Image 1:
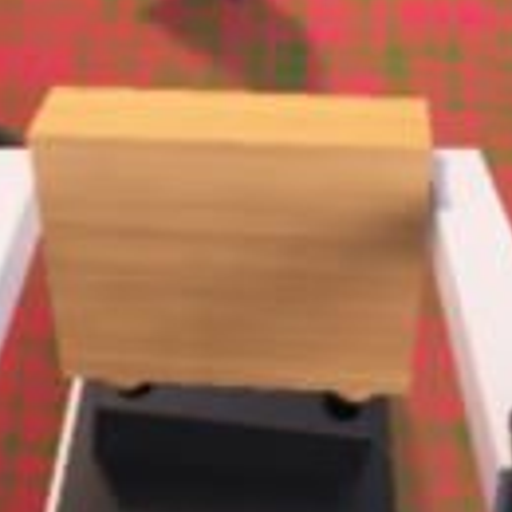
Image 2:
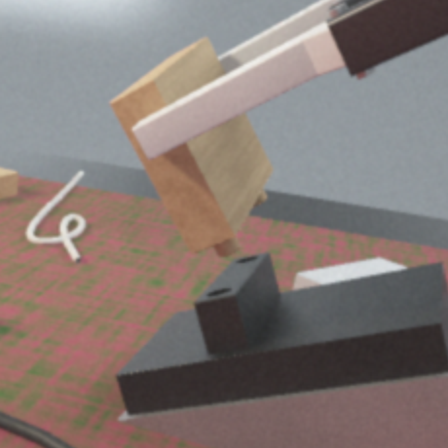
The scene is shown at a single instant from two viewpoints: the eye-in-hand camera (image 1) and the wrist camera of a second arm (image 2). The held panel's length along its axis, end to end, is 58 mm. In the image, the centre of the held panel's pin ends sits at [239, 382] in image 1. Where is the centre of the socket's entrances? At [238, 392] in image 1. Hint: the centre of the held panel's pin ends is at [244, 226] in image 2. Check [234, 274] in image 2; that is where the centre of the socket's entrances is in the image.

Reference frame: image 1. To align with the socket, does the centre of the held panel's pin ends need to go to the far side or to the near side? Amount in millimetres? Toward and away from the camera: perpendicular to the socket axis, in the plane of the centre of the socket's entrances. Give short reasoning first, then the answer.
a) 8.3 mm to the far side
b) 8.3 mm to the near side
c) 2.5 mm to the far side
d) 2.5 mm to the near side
Image 1: leading end at [239, 382], socket at [238, 392]
Image 2: leading end at [244, 226], socket at [234, 274]
Let g be the gap along the axis, d the offset away from image 1's camera, and s the offset to the right in image 1
s ≈ -0.4 mm
In image 1 it looks 1.9 mm out along the axis: 0.56 g + 0.83 d = 1.9
In image 2 it looks 14.6 mm out along the axis: 0.98 g + 0.08 d + 0.18 s = 14.6
Solving: g = 15.6 mm, d = -8.3 mm
=> a

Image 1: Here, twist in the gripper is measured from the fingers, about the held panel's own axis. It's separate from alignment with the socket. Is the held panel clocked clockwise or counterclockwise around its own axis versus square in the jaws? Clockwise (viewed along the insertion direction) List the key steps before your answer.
Across its leading end, its midline runs from [107, 375] to [373, 389]
Square in the fingers, that would run from [105, 382] to [373, 382]
So it's rolled about 4° clockwise
=> clockwise

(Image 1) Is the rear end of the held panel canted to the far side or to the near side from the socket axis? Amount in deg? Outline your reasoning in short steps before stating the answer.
Leading end at [239, 382]
50 mm back along its center line: [233, 158]
If it were straight, that would be at [281, 197]
The difference has a component of 34.0 px to the far side
At about 4.39 px/mm, that's 34.0 / 4.39 = 7.7 mm
Its rear end leans asin(7.7 / 50) = 9° that way, so its leading end points to the near side
=> 9 degrees to the far side

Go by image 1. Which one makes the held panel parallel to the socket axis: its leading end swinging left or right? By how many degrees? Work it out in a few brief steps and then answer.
Leading end at [239, 382]
50 mm back along its center line: [233, 158]
If it were straight, that would be at [281, 197]
The difference has a component of 56.9 px left
At about 6.31 px/mm, that's 56.9 / 6.31 = 9.0 mm
Its rear end leans asin(9.0 / 50) = 10° that way, so its leading end points right
=> 10 degrees left

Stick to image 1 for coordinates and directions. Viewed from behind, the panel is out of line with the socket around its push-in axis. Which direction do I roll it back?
Counterclockwise

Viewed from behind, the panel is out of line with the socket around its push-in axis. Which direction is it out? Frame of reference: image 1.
Clockwise
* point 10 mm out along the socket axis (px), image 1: [245, 364]
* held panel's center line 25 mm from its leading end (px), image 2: [210, 159]
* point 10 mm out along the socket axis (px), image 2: [226, 246]
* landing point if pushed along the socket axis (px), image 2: [256, 271]
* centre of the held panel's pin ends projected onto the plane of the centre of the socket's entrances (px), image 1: [229, 427]
